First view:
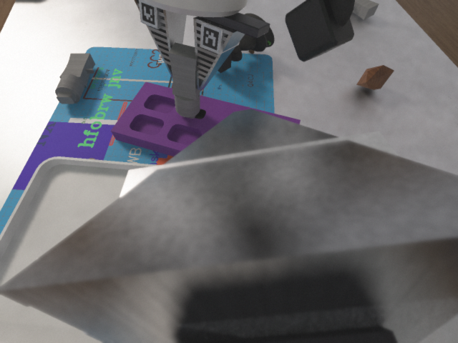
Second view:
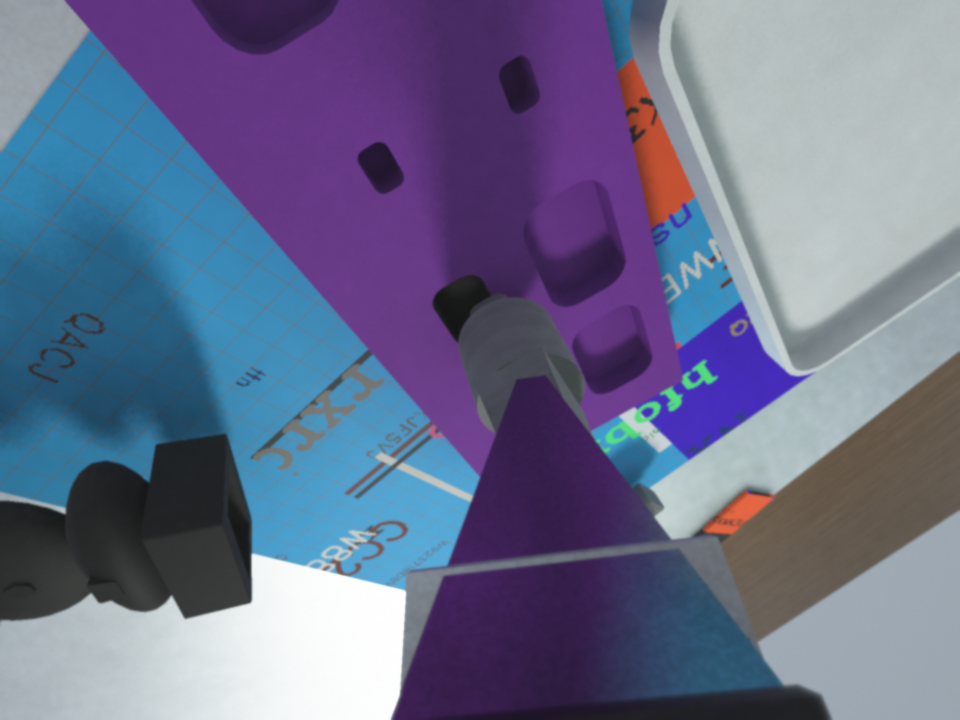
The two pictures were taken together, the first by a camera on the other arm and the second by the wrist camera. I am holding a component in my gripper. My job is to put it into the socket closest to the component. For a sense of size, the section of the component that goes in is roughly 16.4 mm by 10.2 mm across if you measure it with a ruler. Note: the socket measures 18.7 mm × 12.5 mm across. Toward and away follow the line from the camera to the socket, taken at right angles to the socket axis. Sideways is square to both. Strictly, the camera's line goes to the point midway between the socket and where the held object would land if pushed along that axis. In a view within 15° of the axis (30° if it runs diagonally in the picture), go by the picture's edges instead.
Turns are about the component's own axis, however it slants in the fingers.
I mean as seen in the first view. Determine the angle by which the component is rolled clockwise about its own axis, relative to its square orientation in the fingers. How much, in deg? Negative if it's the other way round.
-18.4
